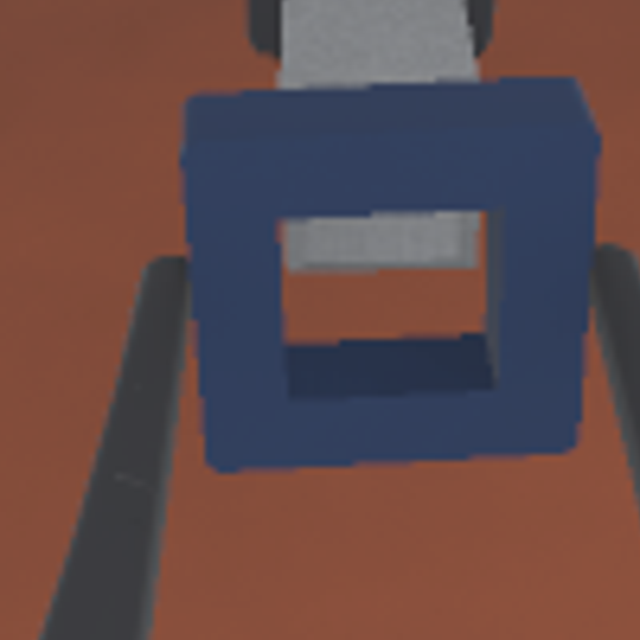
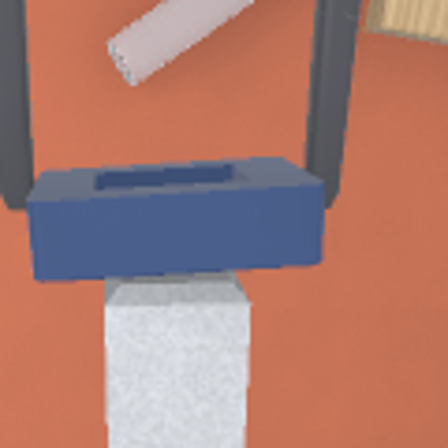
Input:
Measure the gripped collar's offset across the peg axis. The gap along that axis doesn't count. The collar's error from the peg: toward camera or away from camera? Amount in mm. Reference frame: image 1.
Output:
Away from camera, 4.6 mm.
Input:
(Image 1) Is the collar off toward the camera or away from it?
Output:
away
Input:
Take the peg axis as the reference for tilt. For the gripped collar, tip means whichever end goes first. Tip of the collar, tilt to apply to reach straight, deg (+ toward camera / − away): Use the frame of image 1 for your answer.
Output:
-2.3°
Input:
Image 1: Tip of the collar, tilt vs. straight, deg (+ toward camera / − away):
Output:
2.3°
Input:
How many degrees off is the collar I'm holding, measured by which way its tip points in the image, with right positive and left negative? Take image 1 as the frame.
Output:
-2.8°
